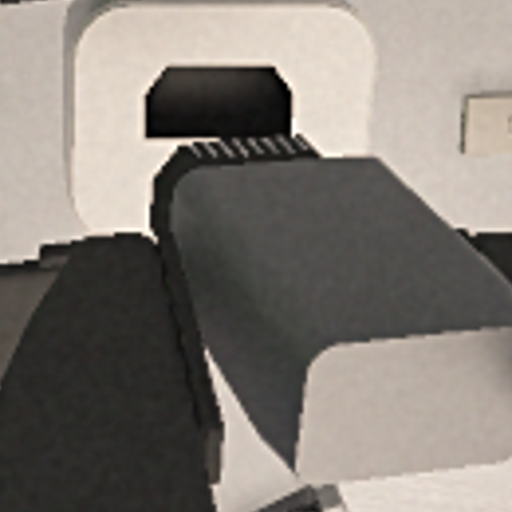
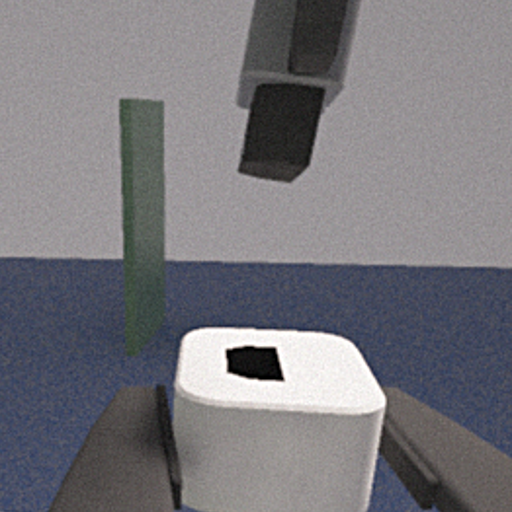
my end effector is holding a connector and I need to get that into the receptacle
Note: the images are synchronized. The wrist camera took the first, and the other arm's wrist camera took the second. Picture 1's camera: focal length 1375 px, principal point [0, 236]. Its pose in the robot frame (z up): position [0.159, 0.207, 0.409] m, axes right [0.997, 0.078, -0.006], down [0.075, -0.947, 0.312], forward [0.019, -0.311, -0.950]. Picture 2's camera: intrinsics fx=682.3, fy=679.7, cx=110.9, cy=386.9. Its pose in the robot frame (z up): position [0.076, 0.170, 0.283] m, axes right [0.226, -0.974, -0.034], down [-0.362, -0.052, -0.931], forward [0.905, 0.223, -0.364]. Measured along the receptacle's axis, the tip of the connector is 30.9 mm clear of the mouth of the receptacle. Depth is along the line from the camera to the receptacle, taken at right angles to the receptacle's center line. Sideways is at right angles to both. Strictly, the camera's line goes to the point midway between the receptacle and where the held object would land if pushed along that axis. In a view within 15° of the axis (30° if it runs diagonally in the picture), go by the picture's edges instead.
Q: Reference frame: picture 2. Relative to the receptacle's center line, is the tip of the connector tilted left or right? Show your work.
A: Tip at [269, 172]
10 mm back along its center line: [283, 101]
If it were straight, that would be at [275, 99]
The difference has a component of 8.1 px right
At about 7.1 px/mm, that's 8.1 / 7.1 = 1.1 mm
Its back end leans asin(1.1 / 10) = 6° that way, so its tip points left
So: Left

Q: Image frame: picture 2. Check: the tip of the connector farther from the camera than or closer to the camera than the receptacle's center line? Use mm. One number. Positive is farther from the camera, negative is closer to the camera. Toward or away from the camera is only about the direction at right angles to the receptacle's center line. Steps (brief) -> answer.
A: Picture 2: tip at [269, 172], receptacle at [253, 361]
Picture 1: tip at [236, 179], receptacle at [218, 102]
Let g be the gap along the axis, d the offset away from picture 2's camera, and s the offset to the right in picture 2
s ≈ 0.0 mm
In picture 2 it looks 28.3 mm out along the axis: 0.94 g + 0.33 d = 28.3
In picture 1 it looks -2.1 mm across the axis (right is positive): 0.83 d - 0.56 s = -2.1
Solving: g = 31.0 mm, d = -2.5 mm
So: -2.5

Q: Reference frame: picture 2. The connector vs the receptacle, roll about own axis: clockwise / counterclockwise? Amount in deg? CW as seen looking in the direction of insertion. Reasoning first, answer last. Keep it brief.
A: Across its tip, its midline runs from [239, 167] to [300, 176]
Matched to the receptacle, that would run from [239, 167] to [300, 176]
So it's rolled about 0°
So: 0 degrees

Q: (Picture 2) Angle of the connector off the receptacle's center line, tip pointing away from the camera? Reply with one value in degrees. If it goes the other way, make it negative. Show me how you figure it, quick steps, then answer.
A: If it were straight, the connector would be seen about 86° from end-on
It's seen about 98° from end-on
Its back end leans 98 - 86 = 12° farther from the camera, so its tip points closer to the camera
So: -12
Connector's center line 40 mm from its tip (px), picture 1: [418, 403]
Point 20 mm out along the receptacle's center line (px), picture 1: [244, 149]
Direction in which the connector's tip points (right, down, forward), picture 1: [-0.20, -0.46, 0.87]
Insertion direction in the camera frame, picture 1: [0.01, -0.35, 0.94]
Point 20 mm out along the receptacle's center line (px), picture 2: [263, 242]
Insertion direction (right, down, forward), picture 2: [0.00, 0.93, 0.37]
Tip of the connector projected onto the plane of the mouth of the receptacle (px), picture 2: [252, 366]
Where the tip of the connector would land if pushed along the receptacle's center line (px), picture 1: [198, 100]
